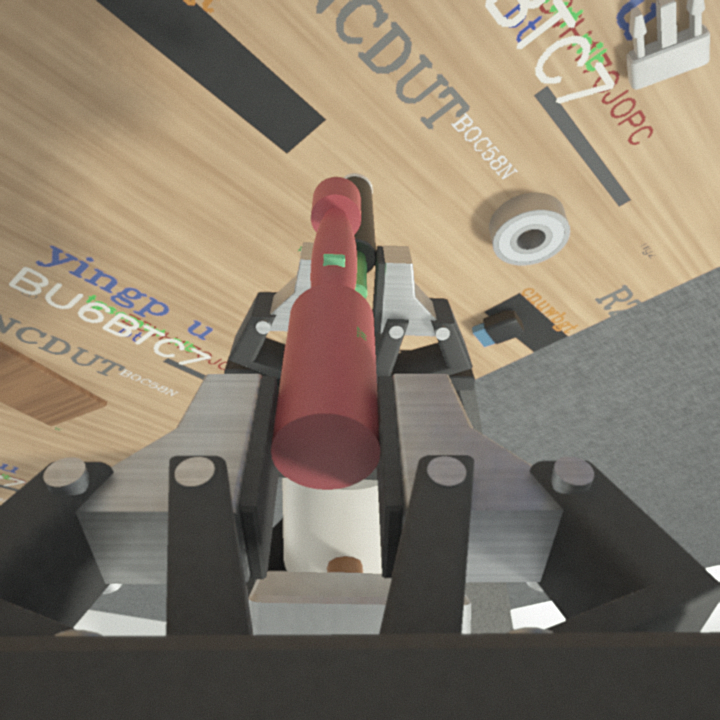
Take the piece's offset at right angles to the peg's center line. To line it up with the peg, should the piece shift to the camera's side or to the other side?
the other side

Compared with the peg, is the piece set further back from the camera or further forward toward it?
Further forward

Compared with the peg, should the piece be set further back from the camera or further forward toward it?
Further back

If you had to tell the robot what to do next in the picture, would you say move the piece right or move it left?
I'd say move it right.

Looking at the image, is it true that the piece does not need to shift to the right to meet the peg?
No

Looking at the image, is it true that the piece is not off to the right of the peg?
Yes
